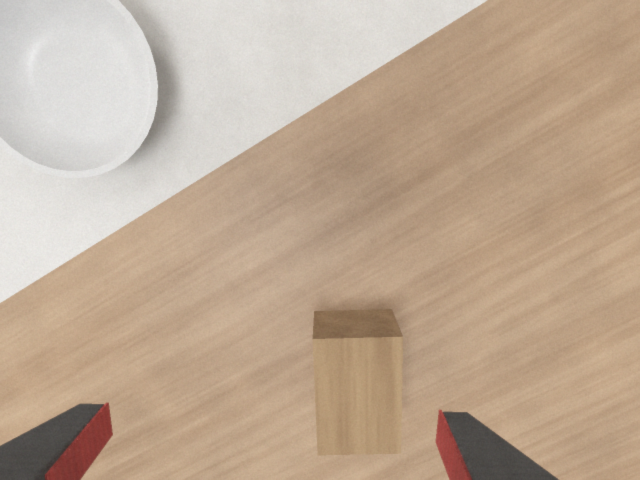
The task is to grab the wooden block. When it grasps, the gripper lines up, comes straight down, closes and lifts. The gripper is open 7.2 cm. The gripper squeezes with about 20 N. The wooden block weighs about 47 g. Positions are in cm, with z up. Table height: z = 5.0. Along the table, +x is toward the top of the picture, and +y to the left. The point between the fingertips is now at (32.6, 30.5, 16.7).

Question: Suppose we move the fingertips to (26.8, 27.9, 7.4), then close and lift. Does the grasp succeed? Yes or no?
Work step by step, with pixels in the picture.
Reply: Open fingertips: (282, 388) and (429, 392)
Their height above the table: 2.4 cm
Way in: clear.
The fingers overlap it by 0.6 cm from their tips.
Width at the pads: 4.0 cm
Once gripped, the pads press on it head-on.
Weight: about 47 g
Center of mass: (355, 379), 0.0 cm horizontally from the middle of where it's gripped
The pads can hold that.
Answer: Yes

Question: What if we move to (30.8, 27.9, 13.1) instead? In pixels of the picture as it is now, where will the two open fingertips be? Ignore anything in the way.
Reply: (259, 389) and (484, 394)

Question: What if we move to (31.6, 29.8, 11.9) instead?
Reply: (209, 347) and (417, 351)

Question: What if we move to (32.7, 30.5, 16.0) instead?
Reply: (125, 393) and (428, 400)

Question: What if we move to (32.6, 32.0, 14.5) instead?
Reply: (100, 362) and (360, 368)
